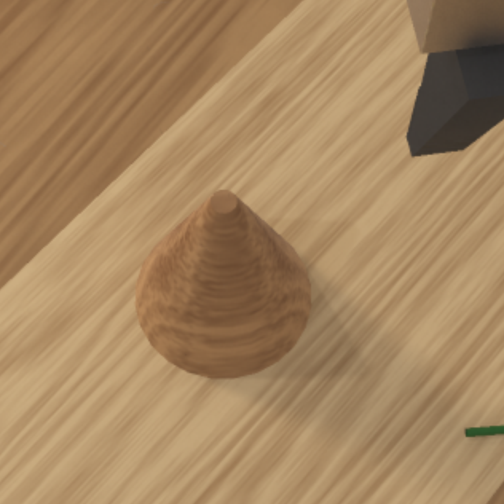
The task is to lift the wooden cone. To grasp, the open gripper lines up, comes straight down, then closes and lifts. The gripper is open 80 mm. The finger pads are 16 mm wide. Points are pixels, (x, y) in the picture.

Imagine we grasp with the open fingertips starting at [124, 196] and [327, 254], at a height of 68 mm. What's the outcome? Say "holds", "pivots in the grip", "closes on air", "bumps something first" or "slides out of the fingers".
holds
